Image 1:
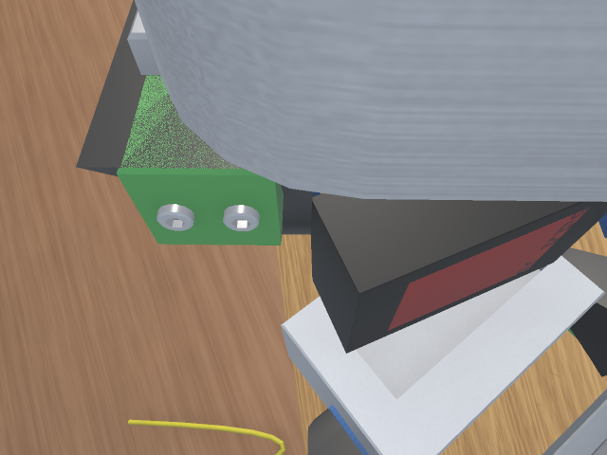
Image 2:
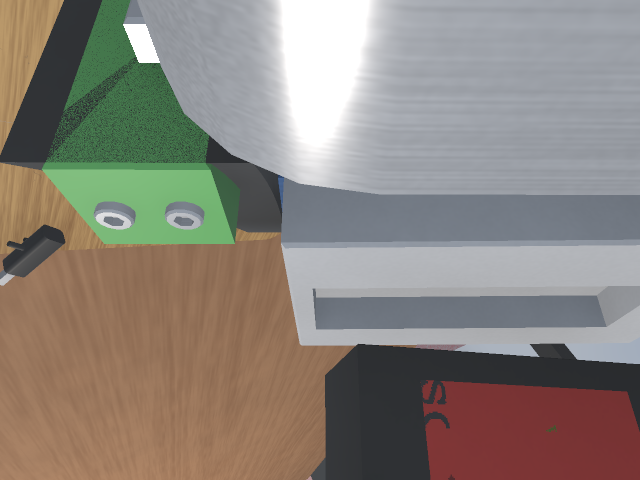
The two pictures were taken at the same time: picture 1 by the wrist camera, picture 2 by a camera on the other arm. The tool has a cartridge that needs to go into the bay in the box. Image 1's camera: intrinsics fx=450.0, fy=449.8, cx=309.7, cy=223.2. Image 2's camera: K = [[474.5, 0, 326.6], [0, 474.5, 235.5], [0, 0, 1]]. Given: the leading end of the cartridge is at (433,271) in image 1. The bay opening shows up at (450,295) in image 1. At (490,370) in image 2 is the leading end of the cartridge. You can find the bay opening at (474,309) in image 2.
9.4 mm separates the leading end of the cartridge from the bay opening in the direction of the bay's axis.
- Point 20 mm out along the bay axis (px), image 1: (473,264)
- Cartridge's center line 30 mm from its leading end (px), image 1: (467,209)
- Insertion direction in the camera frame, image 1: [0.02, 0.49, 0.87]
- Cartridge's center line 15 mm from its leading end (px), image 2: (506,459)
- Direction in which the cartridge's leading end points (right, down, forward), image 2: [-0.01, -0.87, 0.50]
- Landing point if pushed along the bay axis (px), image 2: (482,321)
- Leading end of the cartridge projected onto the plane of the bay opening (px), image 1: (425,285)

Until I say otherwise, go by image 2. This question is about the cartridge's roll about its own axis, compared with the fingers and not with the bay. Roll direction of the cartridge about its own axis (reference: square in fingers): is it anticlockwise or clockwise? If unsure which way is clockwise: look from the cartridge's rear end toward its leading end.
Anticlockwise

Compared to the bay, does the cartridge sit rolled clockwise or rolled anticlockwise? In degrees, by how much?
Clockwise, 15 degrees

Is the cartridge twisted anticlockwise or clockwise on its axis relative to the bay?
Clockwise

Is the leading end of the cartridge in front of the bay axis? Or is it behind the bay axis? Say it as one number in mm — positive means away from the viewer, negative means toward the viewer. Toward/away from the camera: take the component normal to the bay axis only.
7
